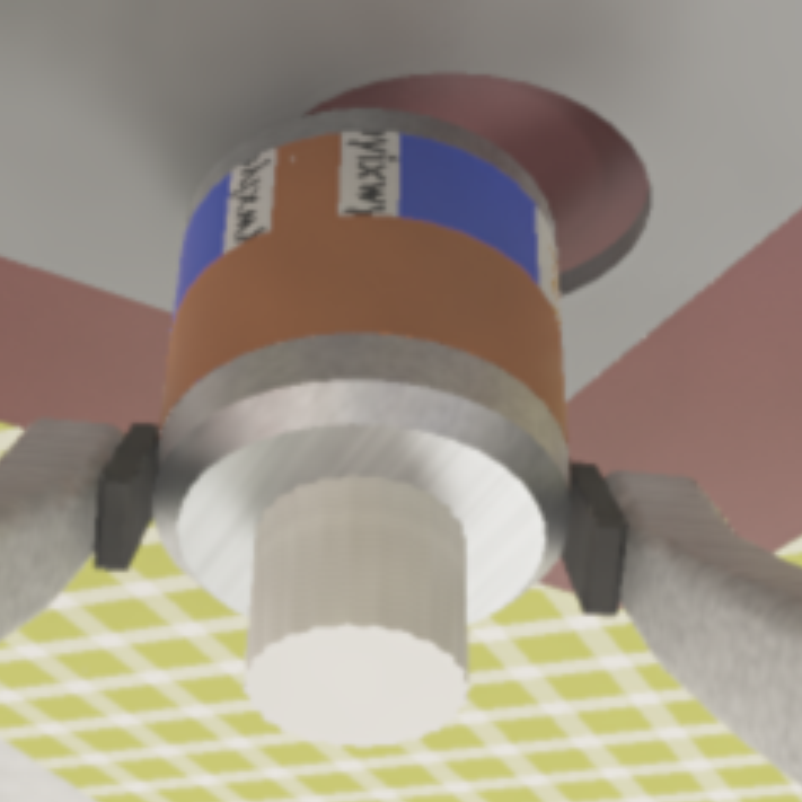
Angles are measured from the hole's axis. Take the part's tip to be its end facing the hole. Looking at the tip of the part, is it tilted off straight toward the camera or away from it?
Away
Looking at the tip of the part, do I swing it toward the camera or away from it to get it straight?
Toward
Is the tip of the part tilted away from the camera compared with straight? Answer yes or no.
yes
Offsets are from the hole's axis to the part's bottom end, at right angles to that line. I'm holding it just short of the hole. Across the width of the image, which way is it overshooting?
To the left.
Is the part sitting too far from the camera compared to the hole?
Yes
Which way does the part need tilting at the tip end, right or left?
Right
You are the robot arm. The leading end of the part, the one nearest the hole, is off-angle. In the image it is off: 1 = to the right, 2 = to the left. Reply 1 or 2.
2
